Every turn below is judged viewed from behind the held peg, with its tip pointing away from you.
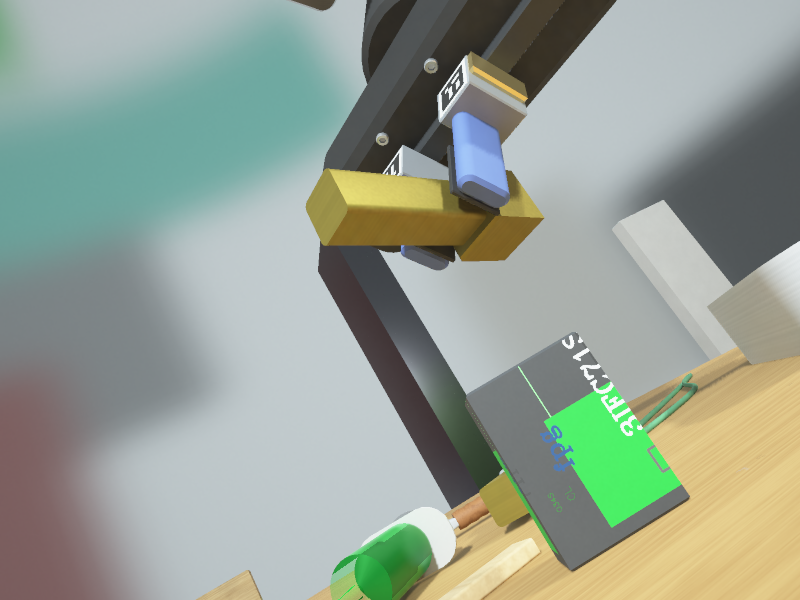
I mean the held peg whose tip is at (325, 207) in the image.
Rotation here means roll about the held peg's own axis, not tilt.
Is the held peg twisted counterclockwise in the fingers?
no
